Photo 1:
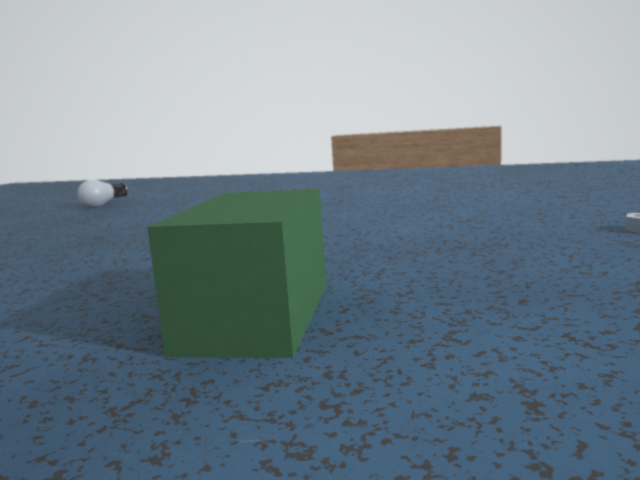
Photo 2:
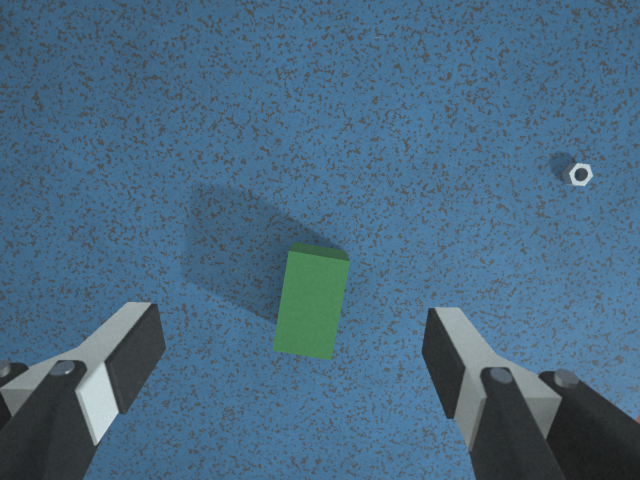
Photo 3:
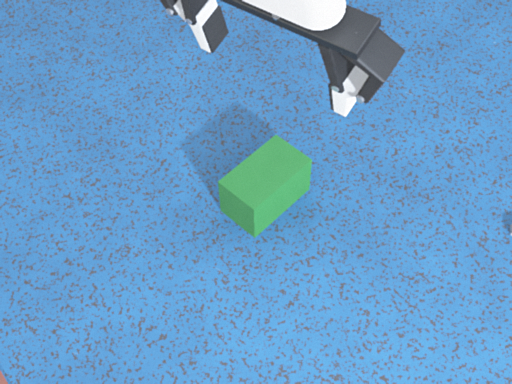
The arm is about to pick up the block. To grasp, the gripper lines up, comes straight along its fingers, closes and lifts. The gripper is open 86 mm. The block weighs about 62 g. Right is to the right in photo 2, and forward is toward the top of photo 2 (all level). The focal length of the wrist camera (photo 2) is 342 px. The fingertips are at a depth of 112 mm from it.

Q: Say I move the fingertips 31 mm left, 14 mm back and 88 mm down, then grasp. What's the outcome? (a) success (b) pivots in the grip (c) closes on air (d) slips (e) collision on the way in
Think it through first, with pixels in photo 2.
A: Open fingertips: [180, 289] and [326, 292]
Their height above the table: 23 mm
Way in: a finger hits the block at [338, 319].
Answer: e
